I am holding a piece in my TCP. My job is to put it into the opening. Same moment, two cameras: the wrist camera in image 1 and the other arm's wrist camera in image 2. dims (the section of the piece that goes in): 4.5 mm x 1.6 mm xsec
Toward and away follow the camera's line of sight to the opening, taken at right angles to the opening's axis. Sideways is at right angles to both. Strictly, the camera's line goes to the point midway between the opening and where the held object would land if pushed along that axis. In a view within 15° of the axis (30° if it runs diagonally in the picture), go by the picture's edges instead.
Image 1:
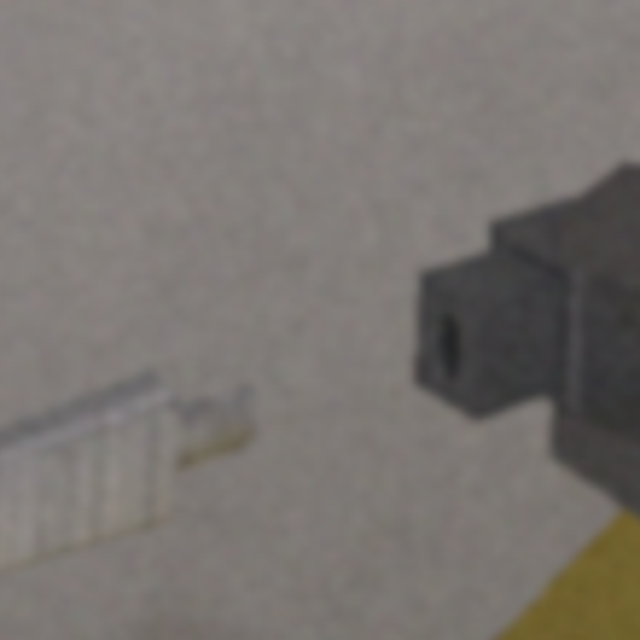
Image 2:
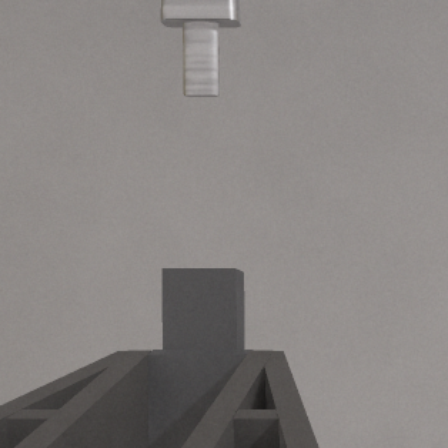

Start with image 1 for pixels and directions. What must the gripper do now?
It's lined up and straight, so slide it straight in.
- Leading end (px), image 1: [249, 413]
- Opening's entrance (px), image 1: [446, 346]
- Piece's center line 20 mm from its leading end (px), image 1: [32, 488]
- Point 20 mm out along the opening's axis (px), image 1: [264, 408]
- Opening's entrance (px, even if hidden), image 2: [203, 270]
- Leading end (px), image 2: [201, 95]
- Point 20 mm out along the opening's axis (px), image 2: [201, 107]
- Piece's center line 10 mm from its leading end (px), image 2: [200, 13]
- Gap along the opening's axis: 21.5 mm
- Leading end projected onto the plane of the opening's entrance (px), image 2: [203, 270]
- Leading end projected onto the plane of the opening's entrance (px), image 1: [446, 346]
